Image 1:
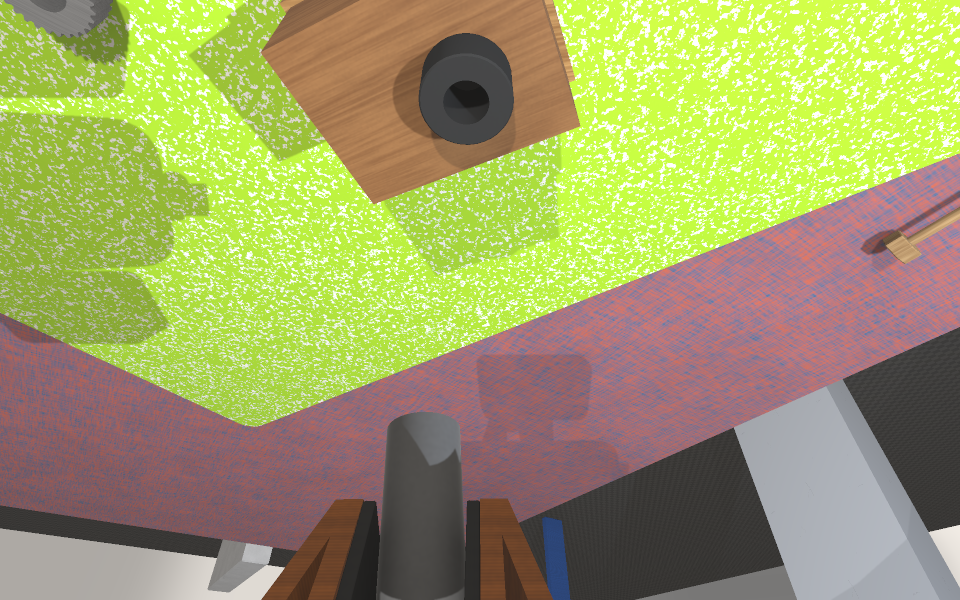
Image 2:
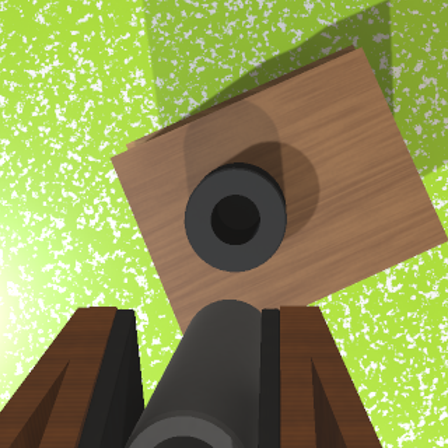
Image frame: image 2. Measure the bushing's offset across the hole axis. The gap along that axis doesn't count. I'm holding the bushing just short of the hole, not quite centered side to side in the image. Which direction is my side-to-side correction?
Leftward.

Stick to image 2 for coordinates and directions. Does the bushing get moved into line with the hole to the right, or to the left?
left

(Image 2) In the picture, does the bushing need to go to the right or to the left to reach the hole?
It needs to go to the left.

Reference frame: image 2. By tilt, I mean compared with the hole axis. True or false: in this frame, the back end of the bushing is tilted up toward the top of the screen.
False

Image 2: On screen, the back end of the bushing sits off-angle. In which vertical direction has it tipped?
Down

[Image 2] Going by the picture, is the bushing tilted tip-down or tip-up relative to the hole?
tip-up

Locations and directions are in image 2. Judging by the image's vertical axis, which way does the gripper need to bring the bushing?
Down

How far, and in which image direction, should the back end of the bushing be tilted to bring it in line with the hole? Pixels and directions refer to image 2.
3° to the right

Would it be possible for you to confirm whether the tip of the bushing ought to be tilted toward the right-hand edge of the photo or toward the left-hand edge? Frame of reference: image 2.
It ought to be tilted toward the left-hand edge.
